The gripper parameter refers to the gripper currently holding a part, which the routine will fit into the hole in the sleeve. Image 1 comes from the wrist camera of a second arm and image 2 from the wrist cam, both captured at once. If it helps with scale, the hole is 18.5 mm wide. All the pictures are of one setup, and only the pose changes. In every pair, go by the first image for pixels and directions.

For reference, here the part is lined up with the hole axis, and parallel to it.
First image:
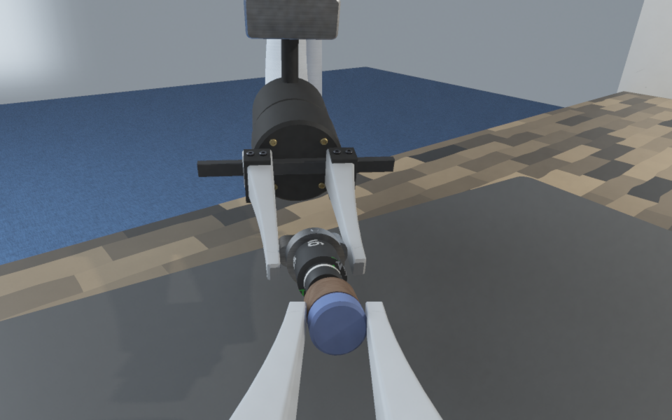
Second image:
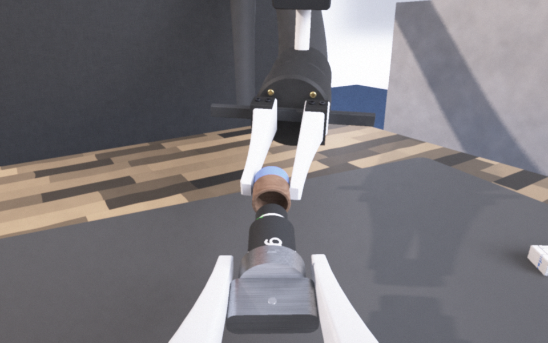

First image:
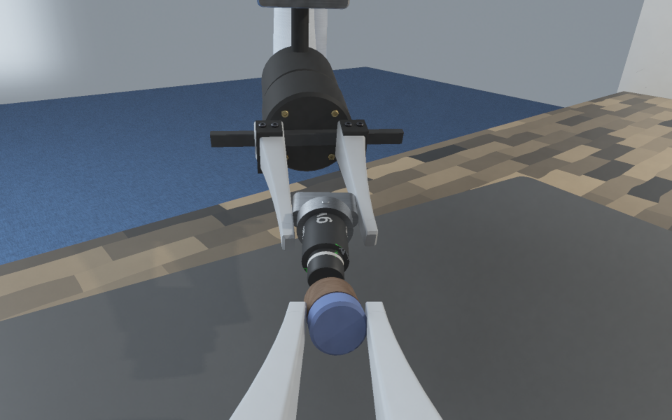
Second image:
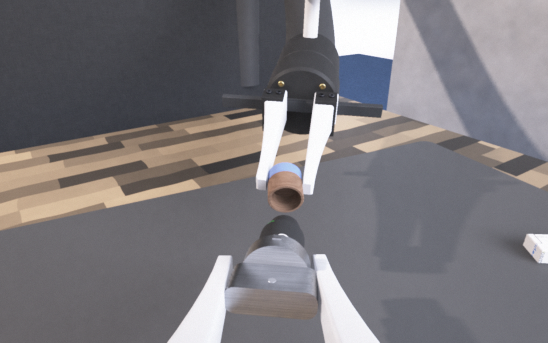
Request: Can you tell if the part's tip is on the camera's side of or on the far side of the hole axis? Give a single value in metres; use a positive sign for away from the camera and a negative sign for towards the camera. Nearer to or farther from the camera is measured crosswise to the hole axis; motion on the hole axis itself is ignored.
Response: 0.0011

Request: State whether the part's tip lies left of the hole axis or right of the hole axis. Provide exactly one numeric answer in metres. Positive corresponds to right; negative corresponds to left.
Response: 0.0014

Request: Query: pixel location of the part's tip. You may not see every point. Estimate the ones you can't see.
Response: (325, 280)

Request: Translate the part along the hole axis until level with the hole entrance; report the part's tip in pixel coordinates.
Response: (333, 302)

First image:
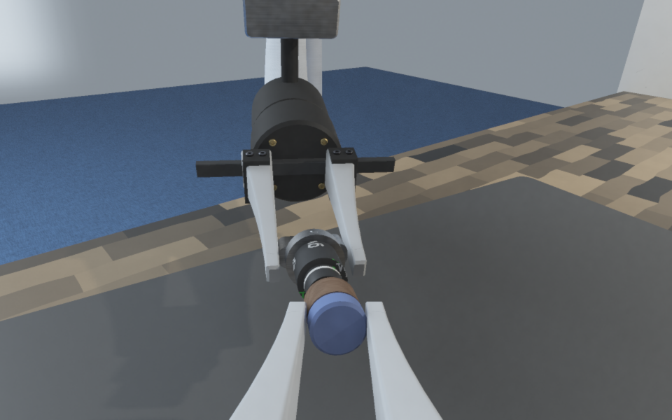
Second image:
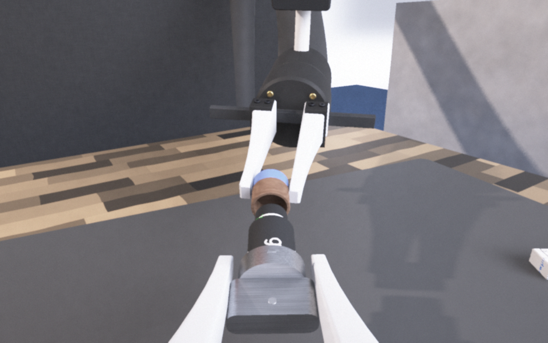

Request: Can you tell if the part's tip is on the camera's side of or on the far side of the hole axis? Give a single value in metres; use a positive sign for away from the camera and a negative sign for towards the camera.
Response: -0.0003

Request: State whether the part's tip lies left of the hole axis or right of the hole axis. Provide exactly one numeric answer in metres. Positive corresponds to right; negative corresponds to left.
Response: -0.0001

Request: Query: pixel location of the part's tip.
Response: (326, 294)

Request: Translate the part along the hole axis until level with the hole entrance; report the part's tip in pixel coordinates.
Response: (329, 301)

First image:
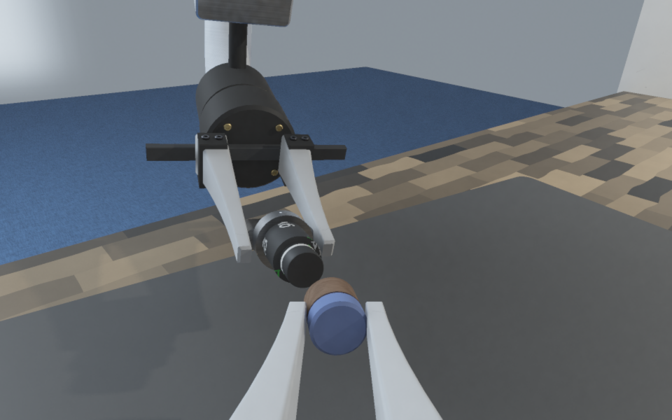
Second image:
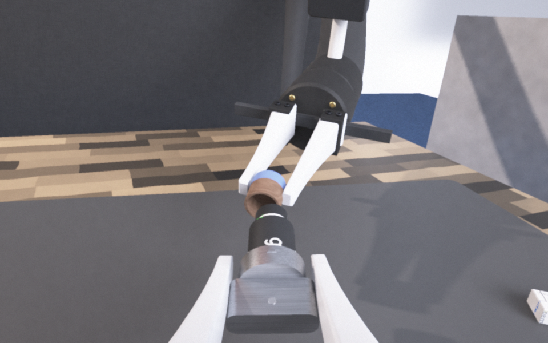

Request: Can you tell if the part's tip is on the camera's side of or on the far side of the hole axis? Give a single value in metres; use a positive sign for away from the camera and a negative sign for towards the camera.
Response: -0.0098

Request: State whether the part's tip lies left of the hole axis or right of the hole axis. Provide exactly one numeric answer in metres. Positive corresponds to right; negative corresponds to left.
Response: -0.0058

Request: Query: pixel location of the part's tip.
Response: (305, 270)

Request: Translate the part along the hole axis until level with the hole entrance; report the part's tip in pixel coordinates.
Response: (309, 284)

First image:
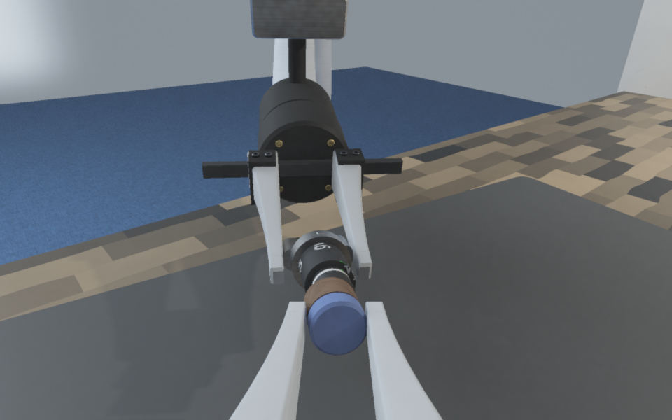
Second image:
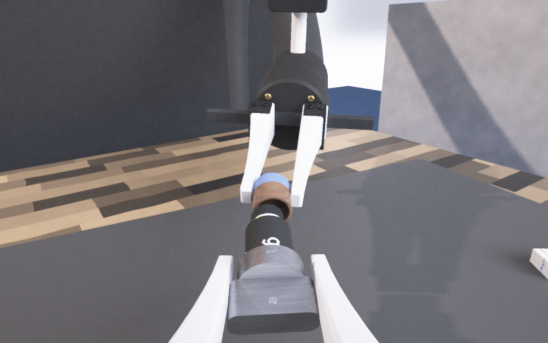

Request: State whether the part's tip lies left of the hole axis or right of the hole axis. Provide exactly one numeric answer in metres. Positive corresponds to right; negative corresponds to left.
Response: 0.0030

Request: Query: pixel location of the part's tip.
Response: (335, 297)

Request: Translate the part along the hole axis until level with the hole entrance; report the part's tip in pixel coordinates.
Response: (337, 300)

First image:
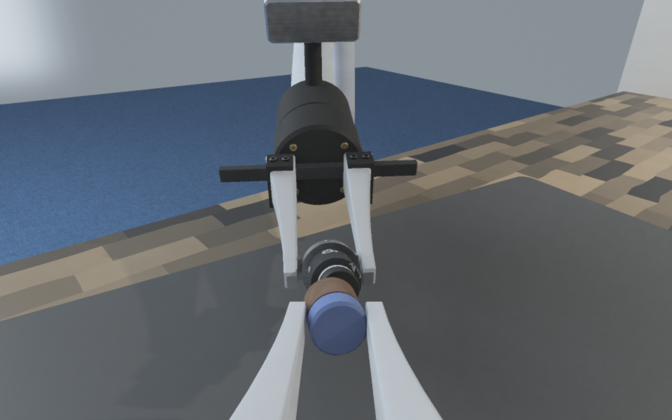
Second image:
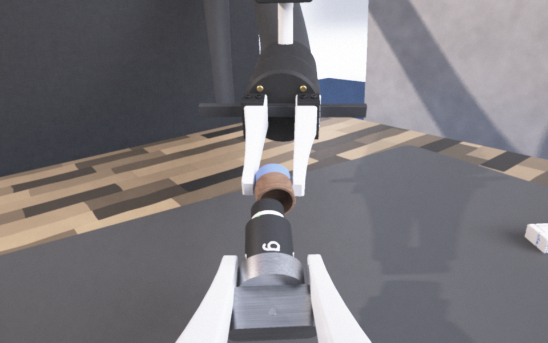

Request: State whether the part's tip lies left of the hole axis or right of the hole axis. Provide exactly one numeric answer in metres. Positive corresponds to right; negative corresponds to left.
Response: 0.0056

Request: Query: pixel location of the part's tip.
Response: (339, 290)

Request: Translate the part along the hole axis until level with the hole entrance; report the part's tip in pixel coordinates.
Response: (342, 296)
